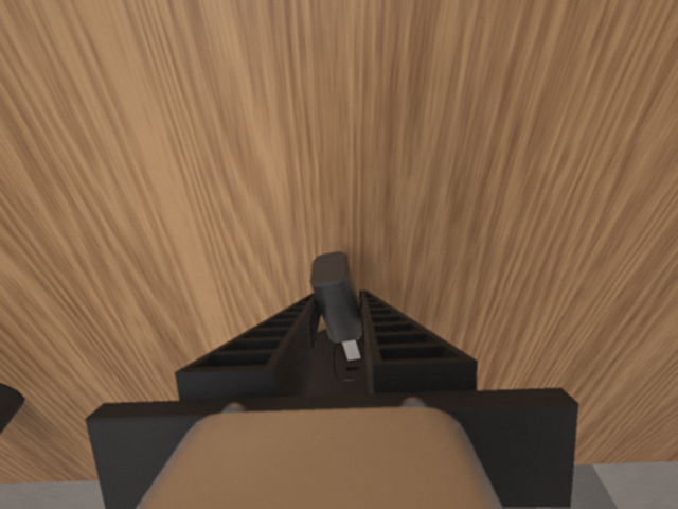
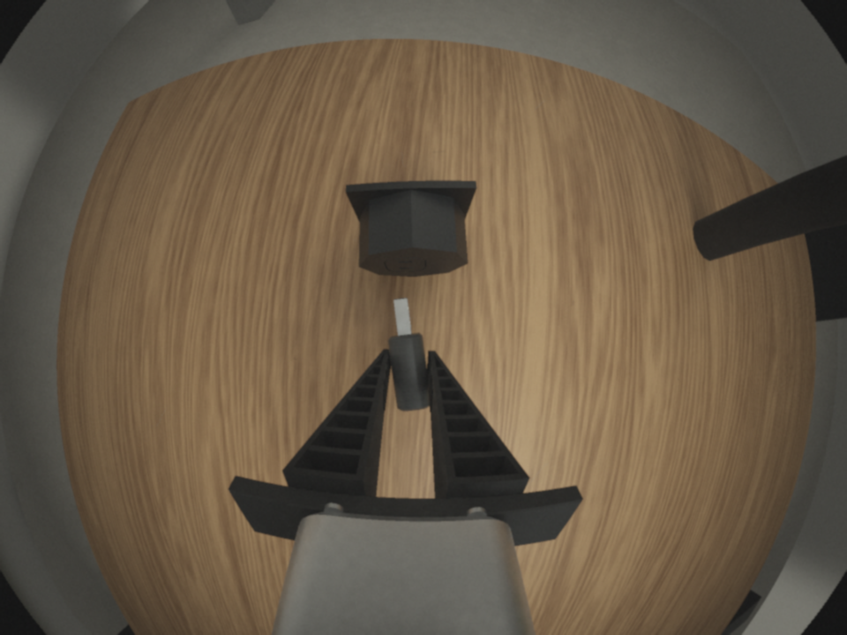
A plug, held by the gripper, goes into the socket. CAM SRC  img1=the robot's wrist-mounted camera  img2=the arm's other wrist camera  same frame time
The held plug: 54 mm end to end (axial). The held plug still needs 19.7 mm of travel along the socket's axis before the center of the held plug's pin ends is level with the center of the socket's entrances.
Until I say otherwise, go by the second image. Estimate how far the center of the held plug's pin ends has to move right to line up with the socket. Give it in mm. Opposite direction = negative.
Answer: 2.9
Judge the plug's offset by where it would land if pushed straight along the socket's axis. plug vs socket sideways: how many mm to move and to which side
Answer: 2.9 mm, right
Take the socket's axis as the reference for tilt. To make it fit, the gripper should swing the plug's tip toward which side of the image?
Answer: Right
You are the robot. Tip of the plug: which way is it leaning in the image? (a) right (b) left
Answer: b
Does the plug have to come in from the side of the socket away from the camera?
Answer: No
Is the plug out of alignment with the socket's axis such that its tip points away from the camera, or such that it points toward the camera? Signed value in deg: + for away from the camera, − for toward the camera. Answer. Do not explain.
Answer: -4
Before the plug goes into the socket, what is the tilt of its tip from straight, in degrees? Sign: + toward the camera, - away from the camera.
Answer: +4°
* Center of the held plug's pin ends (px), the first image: (353, 348)
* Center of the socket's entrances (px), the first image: (352, 359)
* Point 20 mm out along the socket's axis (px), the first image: (348, 336)
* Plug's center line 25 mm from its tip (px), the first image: (343, 313)
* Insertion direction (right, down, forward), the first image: [0.14, 0.79, 0.60]
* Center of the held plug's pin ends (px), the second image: (400, 299)
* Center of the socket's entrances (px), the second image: (405, 265)
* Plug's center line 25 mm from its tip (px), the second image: (407, 349)
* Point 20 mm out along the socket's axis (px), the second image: (406, 302)
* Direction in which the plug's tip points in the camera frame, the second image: [-0.12, -0.99, 0.01]
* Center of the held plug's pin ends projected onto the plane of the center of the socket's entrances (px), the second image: (400, 261)
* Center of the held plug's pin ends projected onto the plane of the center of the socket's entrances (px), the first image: (357, 370)
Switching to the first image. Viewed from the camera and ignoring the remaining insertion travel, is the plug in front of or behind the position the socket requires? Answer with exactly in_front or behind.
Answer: in_front
